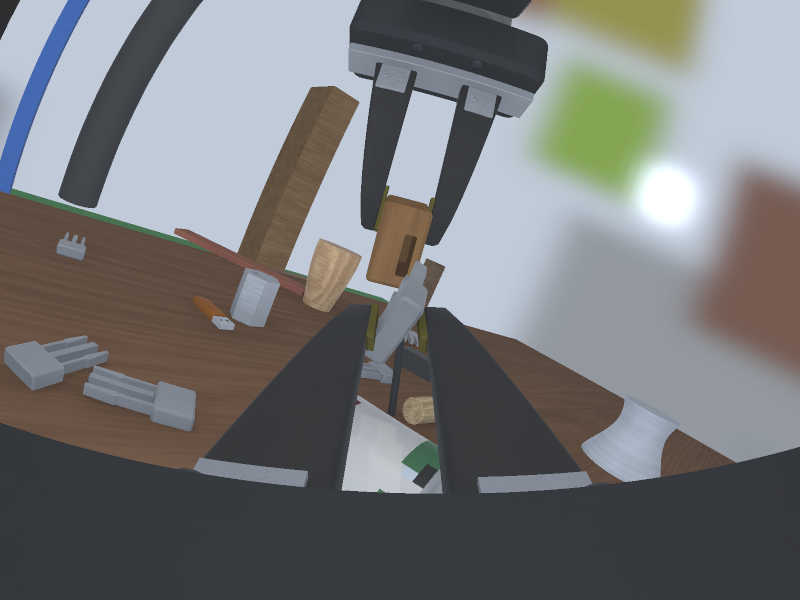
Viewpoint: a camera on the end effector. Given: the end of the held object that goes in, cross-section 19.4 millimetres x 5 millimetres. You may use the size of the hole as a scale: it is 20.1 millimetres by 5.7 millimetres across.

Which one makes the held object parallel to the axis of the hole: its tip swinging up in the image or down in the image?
down
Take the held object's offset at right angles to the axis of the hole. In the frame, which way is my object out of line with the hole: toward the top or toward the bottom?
bottom
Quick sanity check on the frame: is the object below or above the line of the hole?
Below
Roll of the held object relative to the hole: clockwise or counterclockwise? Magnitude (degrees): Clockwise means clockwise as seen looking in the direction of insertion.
19 degrees clockwise
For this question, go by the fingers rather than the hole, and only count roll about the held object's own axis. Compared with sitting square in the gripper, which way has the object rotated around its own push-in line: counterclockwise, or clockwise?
It has rotated clockwise, by 32 degrees.
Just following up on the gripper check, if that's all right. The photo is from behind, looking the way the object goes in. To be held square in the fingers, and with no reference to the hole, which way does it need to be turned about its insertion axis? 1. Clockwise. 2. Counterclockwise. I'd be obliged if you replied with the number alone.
2
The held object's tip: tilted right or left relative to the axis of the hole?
right
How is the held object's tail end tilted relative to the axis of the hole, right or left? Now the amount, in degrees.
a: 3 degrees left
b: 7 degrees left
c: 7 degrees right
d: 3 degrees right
b
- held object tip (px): [409, 281]
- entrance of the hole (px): [405, 256]
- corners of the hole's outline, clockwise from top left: [405, 234], [417, 237], [406, 278], [394, 275]
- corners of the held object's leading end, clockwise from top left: [417, 260], [427, 267], [402, 301], [392, 294]
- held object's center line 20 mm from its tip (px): [403, 299]
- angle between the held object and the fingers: 7 degrees
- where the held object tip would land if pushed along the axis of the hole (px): [408, 261]
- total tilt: 7 degrees
